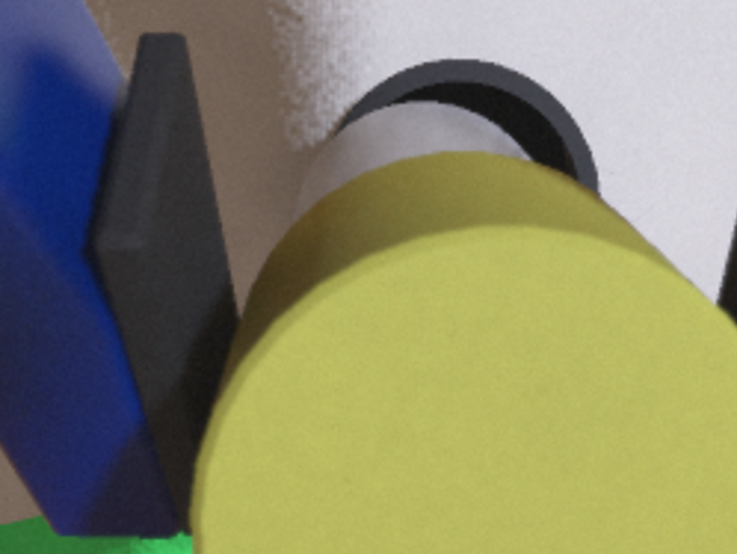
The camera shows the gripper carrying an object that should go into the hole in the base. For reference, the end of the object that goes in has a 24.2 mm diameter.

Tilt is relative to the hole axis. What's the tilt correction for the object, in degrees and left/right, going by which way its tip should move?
4° right
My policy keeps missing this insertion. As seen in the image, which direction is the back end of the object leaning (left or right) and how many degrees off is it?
Right, 4 degrees
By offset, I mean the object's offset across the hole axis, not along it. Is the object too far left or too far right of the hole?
left
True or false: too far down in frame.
True
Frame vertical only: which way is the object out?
Toward the bottom
